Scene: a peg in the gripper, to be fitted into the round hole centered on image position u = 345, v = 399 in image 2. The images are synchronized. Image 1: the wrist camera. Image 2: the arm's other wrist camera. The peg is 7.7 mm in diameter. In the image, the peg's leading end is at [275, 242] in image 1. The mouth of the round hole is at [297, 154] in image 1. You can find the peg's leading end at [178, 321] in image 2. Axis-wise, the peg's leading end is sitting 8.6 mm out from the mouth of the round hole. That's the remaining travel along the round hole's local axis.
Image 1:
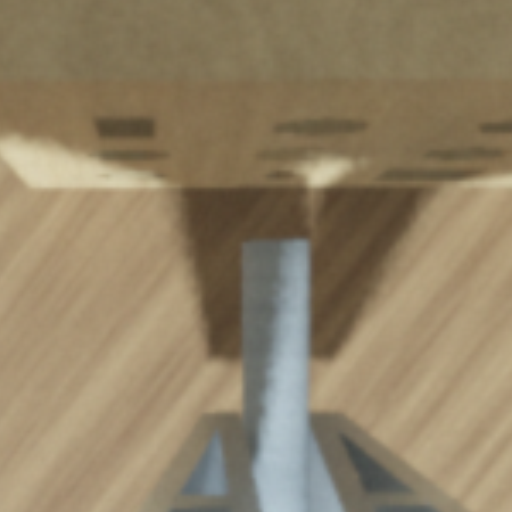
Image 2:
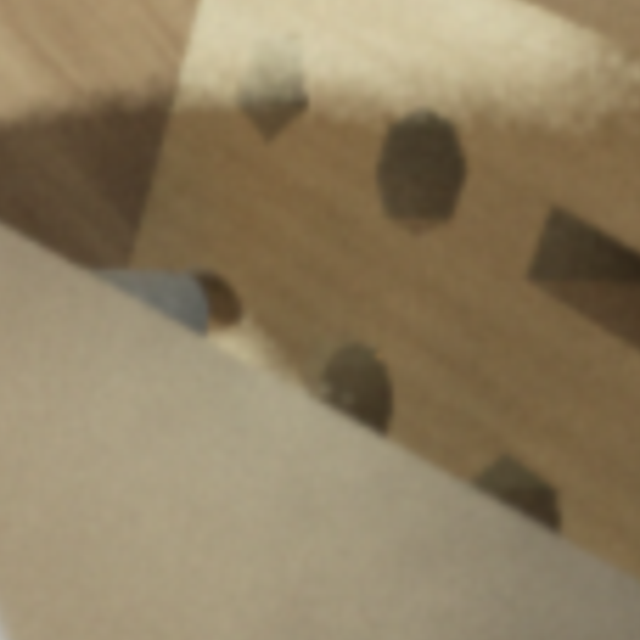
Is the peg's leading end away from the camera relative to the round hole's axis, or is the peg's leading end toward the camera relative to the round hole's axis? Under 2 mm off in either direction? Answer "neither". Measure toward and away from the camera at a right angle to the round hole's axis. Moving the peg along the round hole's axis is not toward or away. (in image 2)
Away
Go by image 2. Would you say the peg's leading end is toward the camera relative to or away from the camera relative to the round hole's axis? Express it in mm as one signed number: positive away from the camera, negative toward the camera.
+8.4
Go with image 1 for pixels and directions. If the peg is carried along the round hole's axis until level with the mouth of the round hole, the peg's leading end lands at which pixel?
[276, 167]
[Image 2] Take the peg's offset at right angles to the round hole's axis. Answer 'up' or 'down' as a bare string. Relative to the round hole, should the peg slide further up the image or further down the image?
down
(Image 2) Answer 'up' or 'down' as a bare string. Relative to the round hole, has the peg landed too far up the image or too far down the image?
up
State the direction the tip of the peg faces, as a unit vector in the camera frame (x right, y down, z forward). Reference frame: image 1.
[-0.01, -1.00, -0.08]
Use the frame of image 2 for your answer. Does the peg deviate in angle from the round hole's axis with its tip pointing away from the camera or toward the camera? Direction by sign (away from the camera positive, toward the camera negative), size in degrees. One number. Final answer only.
0
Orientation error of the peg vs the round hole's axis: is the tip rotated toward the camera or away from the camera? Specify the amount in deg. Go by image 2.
0°
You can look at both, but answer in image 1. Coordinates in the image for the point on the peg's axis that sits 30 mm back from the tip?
[275, 499]
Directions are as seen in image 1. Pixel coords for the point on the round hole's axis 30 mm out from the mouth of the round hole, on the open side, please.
[295, 434]
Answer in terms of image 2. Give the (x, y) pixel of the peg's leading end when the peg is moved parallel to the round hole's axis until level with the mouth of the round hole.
[272, 322]
